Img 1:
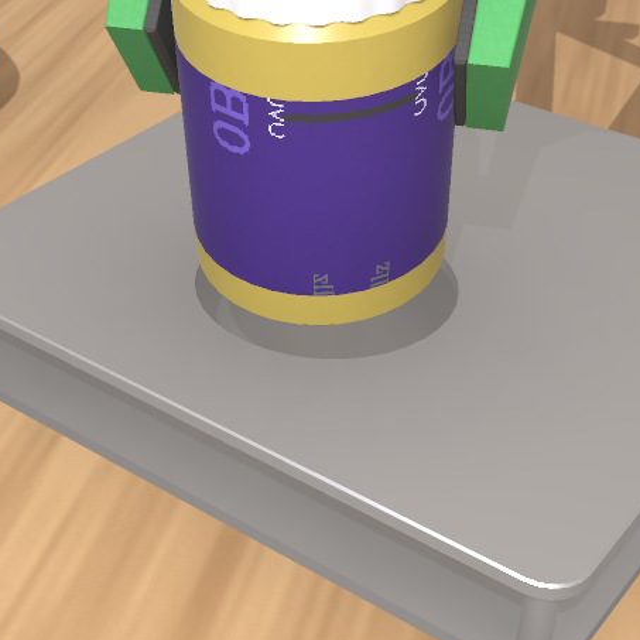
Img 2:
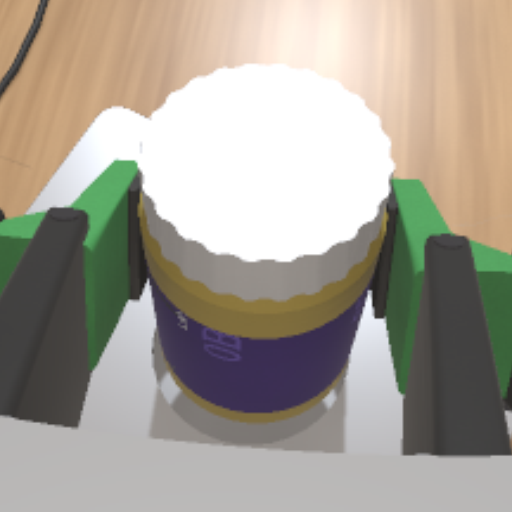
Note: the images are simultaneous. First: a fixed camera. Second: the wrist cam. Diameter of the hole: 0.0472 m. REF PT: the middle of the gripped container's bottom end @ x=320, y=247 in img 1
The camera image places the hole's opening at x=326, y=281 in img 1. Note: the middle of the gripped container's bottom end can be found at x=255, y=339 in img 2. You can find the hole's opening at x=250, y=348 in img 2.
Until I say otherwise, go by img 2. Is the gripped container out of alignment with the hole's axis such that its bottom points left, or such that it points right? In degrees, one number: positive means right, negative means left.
-2
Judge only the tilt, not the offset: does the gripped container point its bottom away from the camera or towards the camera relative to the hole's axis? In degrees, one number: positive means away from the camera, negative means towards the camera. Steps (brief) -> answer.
If it were straight, the gripped container would be seen about 16° from end-on
It's seen about 26° from end-on
Its rear end leans 26 - 16 = 10° away from the camera, so its bottom points towards the camera
Answer: -10
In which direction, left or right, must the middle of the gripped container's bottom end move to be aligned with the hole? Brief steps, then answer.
Bottom at x=255, y=339, hole at x=250, y=348
Gap along the axis ≈ 7.1 mm
Pushed straight in, it lands at x=256, y=347
Its miss has a component of 5.4 px right
Scale that way ≈ 4.21 px/mm
Offset = 5.4 / 4.21 = 1.3 mm
Answer: left
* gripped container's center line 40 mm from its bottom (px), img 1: x=317, y=48
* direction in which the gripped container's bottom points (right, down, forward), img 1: [0.06, 0.69, 0.72]
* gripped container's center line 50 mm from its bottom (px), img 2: x=262, y=217
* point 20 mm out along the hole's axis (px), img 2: x=249, y=324
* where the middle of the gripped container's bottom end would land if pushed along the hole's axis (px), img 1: x=318, y=281
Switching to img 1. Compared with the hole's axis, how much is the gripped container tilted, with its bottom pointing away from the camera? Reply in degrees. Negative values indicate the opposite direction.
+9
